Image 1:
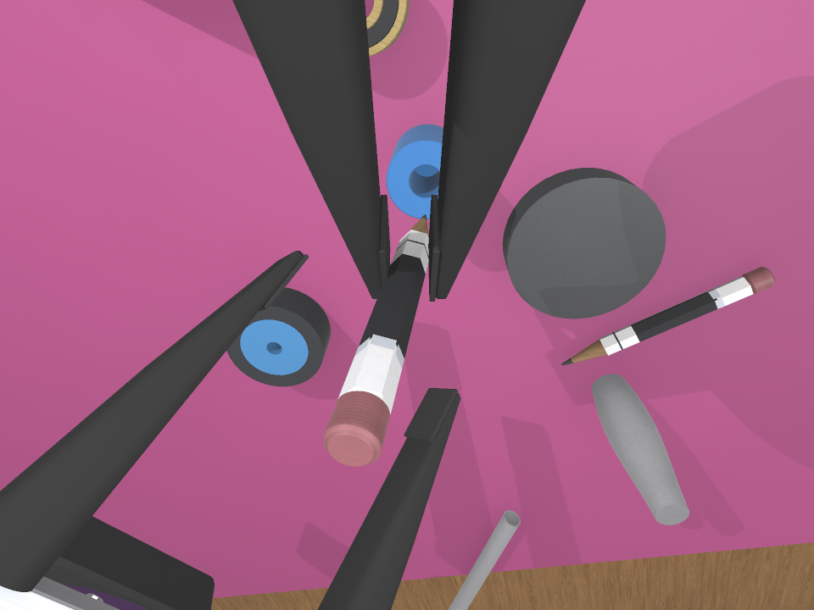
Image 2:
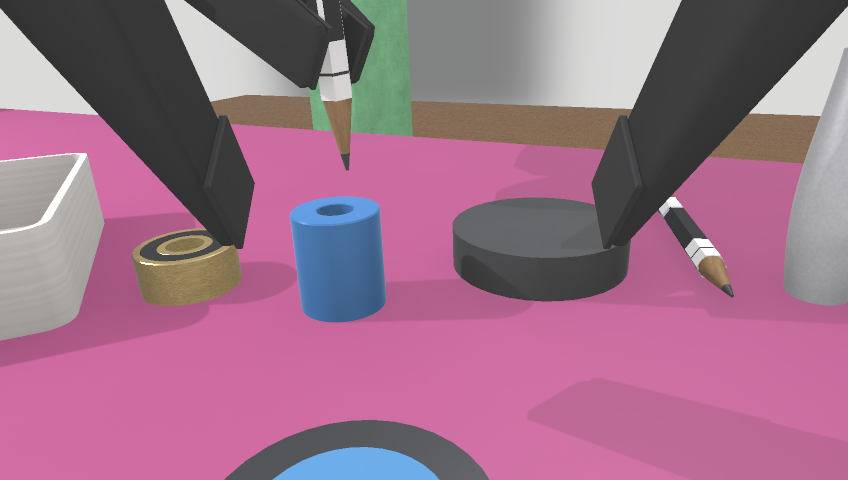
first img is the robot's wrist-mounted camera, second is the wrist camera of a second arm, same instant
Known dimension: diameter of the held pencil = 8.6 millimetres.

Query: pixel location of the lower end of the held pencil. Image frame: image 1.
(425, 215)
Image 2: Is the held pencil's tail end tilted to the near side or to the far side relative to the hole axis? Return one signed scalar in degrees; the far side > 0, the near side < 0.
-6
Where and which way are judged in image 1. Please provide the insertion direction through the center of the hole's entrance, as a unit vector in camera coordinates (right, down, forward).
[0.05, -0.49, 0.87]
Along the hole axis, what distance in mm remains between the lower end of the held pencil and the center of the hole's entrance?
12.1 mm
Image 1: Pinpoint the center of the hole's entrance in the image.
(425, 181)
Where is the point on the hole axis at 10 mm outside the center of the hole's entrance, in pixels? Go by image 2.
(331, 174)
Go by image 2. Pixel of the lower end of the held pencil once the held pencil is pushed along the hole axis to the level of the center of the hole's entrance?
(351, 213)
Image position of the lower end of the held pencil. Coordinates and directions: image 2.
(347, 169)
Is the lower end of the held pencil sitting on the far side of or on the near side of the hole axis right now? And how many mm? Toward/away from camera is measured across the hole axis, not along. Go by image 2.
Near side, 5.2 mm
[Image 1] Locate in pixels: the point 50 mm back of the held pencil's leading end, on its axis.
(395, 309)
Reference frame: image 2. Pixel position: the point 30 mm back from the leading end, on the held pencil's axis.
(330, 51)
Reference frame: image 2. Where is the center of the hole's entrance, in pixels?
(335, 209)
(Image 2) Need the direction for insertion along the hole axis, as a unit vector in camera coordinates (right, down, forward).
[0.04, 0.93, 0.37]
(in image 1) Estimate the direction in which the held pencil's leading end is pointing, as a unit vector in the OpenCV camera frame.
[0.15, -0.53, 0.84]
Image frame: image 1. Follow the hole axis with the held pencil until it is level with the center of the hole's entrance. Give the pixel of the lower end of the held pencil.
(425, 202)
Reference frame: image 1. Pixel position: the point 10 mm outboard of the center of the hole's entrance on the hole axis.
(425, 191)
